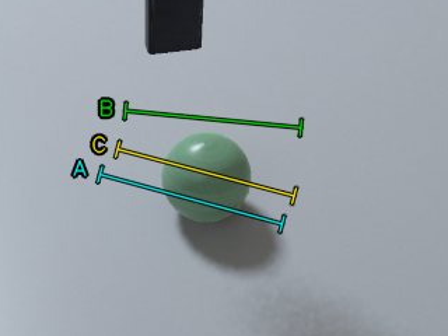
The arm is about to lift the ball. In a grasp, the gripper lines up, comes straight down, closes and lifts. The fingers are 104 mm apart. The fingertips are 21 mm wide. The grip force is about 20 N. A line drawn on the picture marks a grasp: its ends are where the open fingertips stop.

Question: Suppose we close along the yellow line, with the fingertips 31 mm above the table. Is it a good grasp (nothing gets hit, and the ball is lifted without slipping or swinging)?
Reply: Yes
